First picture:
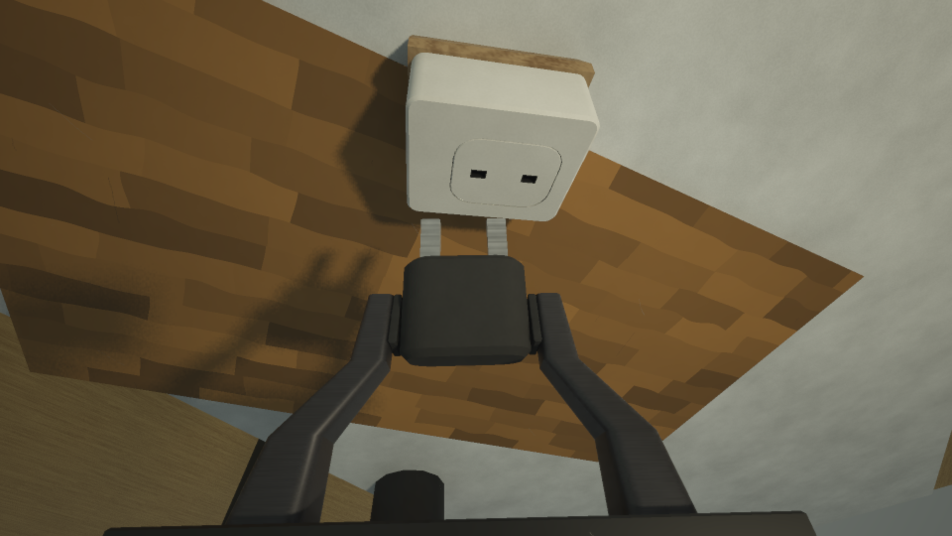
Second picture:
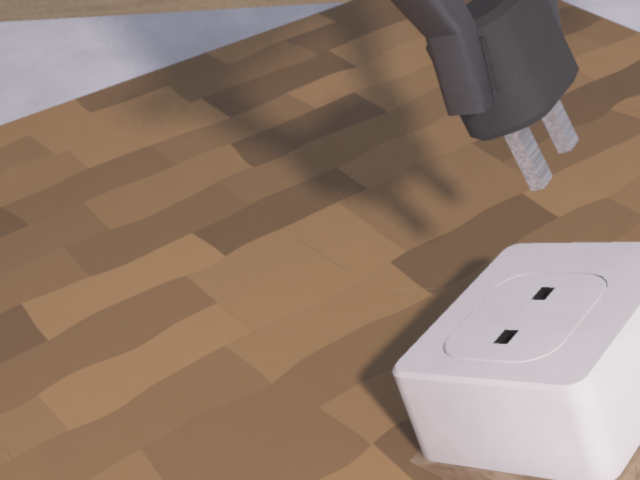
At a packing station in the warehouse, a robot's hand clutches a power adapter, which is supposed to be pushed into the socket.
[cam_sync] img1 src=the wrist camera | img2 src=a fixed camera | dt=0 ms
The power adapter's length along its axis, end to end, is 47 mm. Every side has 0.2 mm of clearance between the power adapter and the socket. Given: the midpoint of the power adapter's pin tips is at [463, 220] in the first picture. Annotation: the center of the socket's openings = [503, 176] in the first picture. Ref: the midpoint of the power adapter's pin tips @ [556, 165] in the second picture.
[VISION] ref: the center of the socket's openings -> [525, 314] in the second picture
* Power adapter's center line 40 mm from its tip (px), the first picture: [465, 337]
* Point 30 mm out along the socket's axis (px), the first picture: [509, 232]
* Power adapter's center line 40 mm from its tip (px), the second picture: [490, 31]
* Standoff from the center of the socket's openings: 0.0349 m
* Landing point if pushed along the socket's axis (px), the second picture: [589, 279]
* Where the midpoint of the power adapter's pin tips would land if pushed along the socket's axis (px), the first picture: [463, 152]
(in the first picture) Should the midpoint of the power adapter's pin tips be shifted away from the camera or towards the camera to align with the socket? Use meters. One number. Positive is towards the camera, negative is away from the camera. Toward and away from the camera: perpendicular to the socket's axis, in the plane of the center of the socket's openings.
-0.0142
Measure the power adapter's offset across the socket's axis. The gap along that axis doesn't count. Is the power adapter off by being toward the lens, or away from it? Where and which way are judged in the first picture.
Toward the lens, 14.2 mm.
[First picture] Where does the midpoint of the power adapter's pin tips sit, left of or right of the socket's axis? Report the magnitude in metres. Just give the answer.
Left, 0.0162 m
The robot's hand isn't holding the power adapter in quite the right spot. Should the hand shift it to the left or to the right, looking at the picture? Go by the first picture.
It should shift it to the right.
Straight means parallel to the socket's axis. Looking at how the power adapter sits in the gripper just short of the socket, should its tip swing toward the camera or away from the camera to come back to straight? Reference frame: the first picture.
Its tip should swing 9.9° away from the camera.
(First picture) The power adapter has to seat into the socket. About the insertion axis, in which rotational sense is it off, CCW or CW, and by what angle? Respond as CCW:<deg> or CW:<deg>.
CCW:7.2
